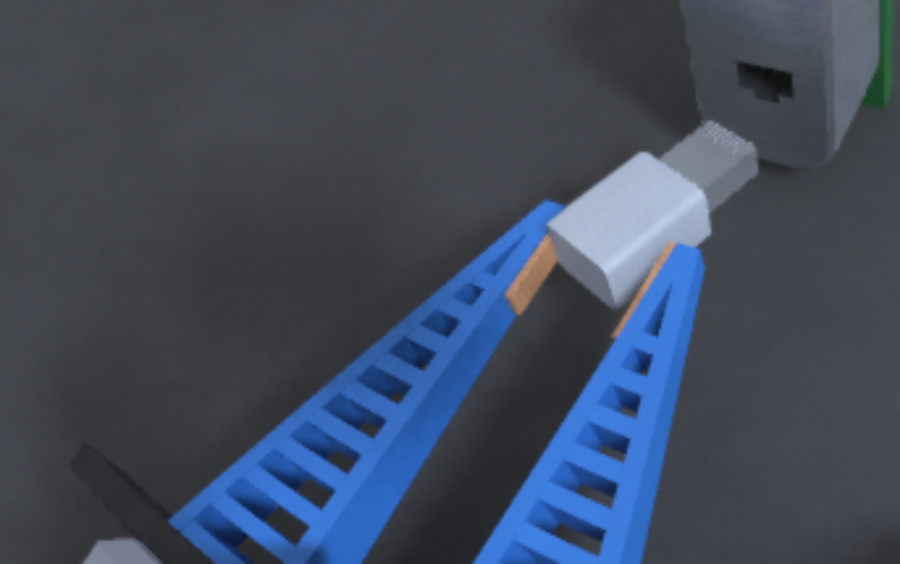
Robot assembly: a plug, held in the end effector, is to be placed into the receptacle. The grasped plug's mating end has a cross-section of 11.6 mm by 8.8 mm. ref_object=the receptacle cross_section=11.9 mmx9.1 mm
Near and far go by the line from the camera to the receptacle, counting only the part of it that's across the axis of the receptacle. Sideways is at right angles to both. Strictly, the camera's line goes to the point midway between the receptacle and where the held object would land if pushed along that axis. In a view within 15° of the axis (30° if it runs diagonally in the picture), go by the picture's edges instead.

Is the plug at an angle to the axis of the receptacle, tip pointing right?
Yes
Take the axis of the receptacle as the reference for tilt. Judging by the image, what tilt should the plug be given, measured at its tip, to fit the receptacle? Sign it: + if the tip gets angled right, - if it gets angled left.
-17°
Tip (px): (735,145)
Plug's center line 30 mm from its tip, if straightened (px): (660,267)
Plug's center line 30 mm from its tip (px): (614,240)
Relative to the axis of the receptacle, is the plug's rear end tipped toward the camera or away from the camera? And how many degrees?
Away, 7 deg
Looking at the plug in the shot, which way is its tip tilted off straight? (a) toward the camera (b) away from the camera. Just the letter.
a
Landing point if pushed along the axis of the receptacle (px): (772,84)
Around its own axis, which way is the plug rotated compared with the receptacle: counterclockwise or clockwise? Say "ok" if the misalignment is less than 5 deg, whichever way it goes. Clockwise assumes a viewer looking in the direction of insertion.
ok
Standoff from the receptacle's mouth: 0.018 m
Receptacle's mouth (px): (765,80)
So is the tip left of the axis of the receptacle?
No
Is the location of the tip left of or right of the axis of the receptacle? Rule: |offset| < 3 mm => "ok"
ok
